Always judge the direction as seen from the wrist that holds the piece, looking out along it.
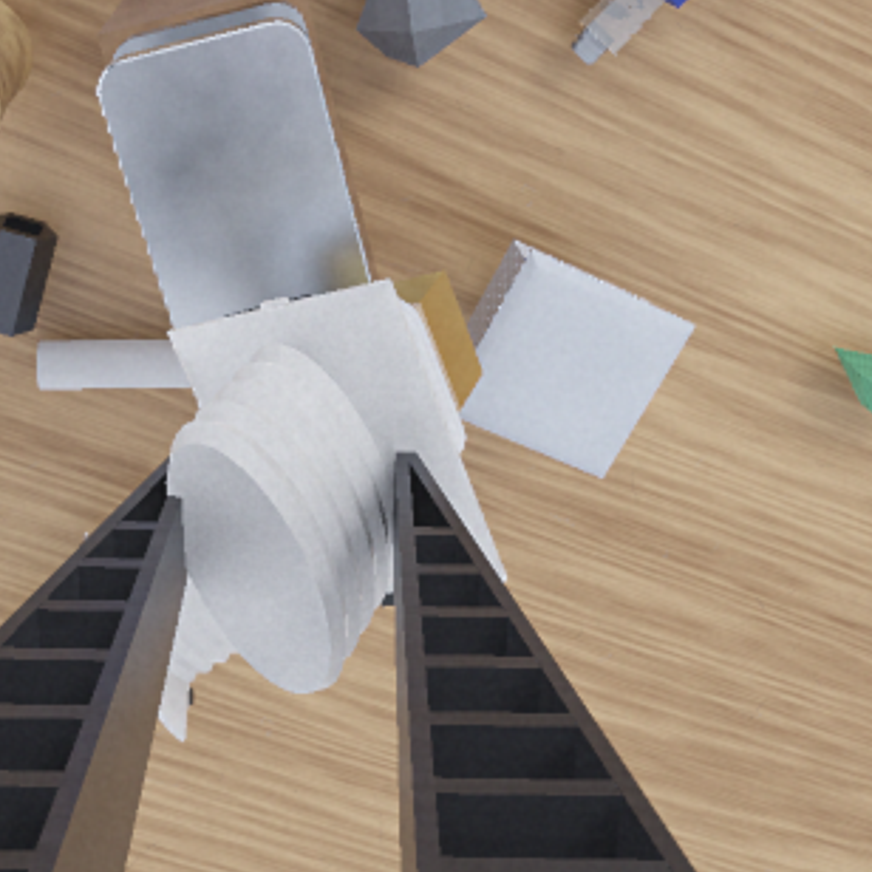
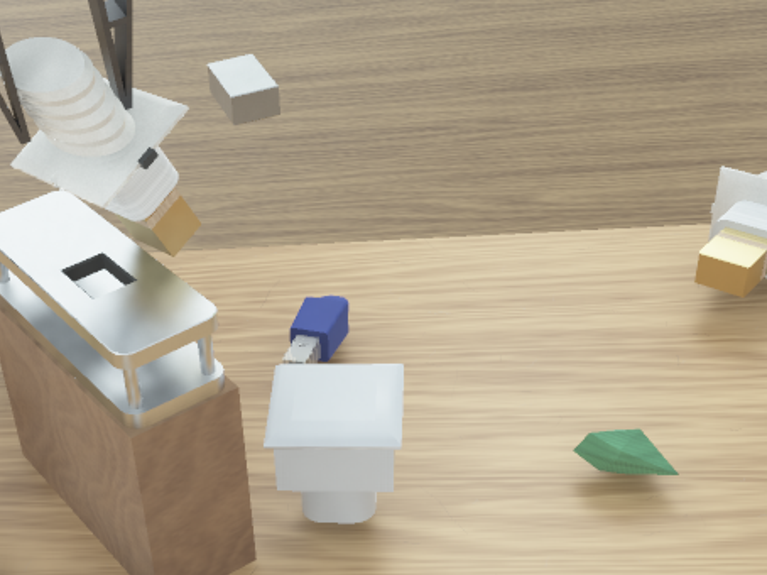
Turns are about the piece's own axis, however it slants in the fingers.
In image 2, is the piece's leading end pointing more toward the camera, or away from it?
Away

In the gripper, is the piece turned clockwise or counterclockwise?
Counterclockwise

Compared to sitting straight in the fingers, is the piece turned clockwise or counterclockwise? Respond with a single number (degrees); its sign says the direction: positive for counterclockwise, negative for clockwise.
+24
